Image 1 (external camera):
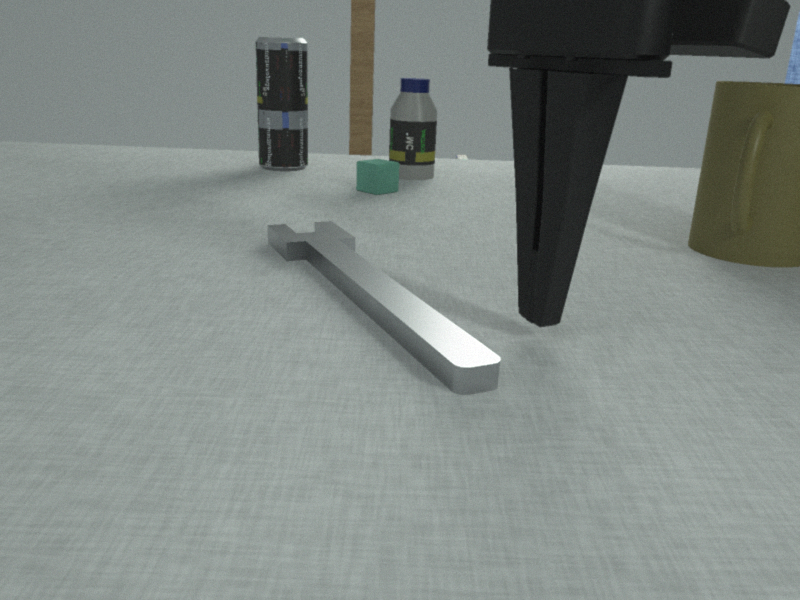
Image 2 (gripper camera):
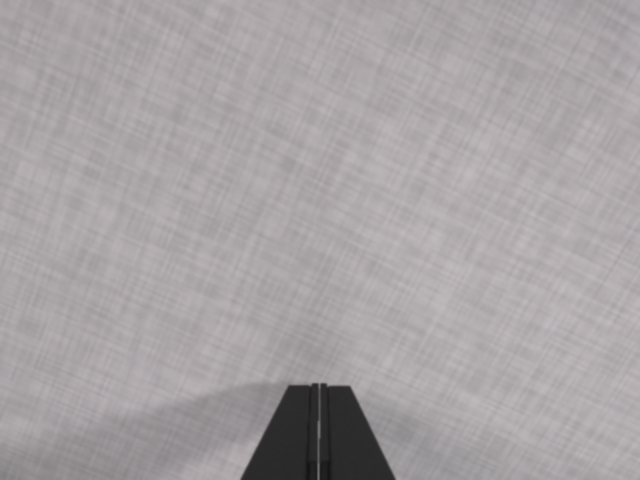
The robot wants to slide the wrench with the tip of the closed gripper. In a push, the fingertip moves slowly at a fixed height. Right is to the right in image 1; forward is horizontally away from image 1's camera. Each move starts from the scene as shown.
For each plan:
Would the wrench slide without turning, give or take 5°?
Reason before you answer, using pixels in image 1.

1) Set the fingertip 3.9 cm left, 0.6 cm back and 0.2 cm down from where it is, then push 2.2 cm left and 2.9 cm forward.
Center of mass: (358, 279)
Path: (457, 325) to (409, 303)
The line of the push goes through the center of mass.
That leaves almost no lever to turn it.
Answer: Yes

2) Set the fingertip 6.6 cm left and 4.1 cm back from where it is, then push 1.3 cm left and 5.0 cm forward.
Center of mass: (358, 279)
Path: (399, 350) to (373, 308)
Looking along the push, its line passes 0.3 cm left of the center of mass.
That leaves almost no lever to turn it.
Answer: Yes
